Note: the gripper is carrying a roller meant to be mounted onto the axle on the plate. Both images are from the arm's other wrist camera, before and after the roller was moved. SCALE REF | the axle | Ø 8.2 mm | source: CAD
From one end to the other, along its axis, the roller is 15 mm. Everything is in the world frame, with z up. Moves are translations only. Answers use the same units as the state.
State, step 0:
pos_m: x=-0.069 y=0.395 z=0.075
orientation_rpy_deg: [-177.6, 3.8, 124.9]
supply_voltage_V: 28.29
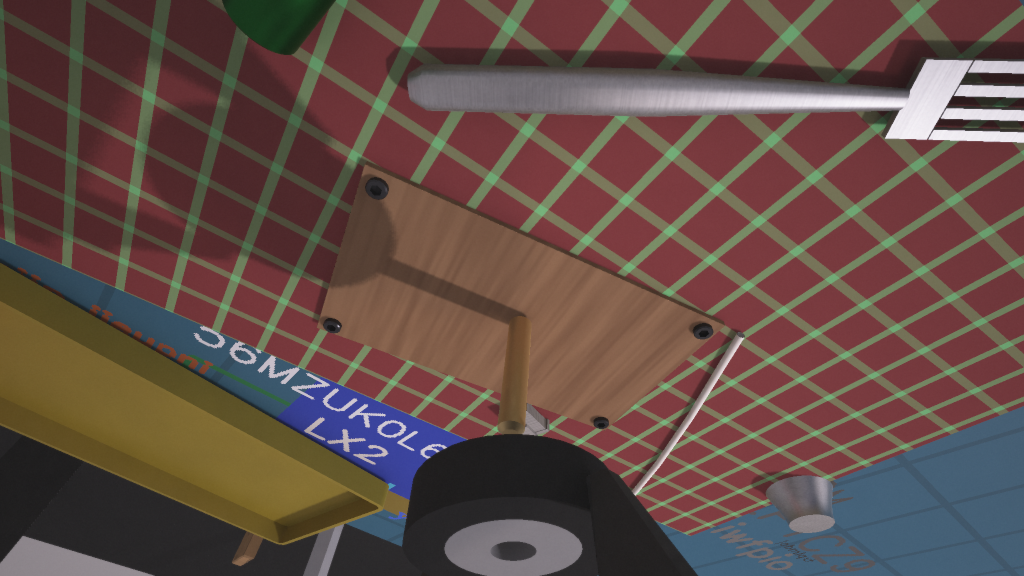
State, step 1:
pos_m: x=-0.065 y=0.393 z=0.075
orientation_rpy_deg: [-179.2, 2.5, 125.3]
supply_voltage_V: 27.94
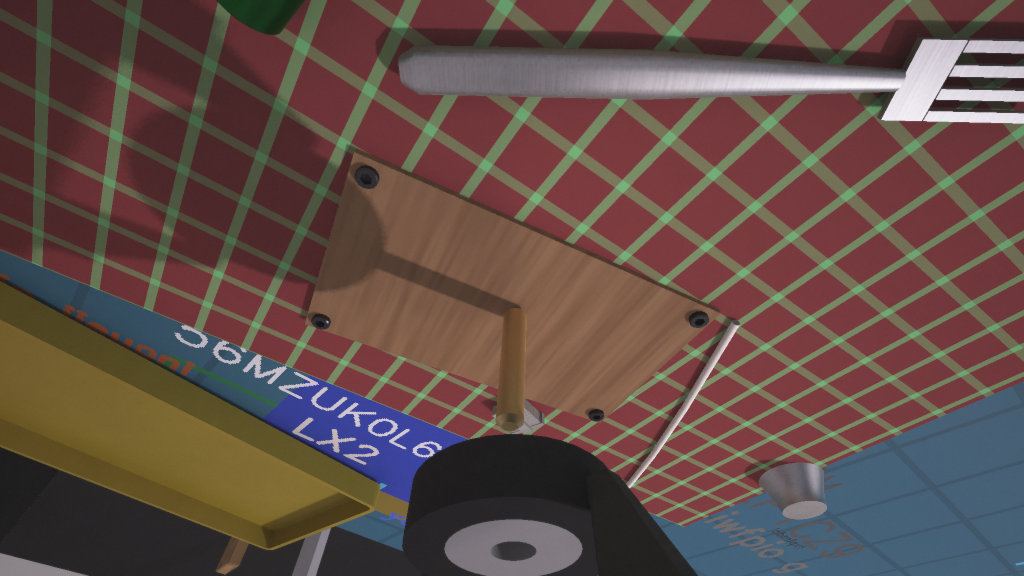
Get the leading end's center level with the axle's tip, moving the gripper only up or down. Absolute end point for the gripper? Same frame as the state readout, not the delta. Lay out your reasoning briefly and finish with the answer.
Now at x=-0.065 y=0.393 z=0.075
Move by x=0.000 y=0.000 z=-0.018
x: -0.065 + 0.000 = -0.065
y: 0.393 + 0.000 = 0.393
z: 0.075 - 0.018 = 0.057
Final answer: x=-0.065 y=0.393 z=0.057

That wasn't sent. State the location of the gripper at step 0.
x=-0.069 y=0.395 z=0.075
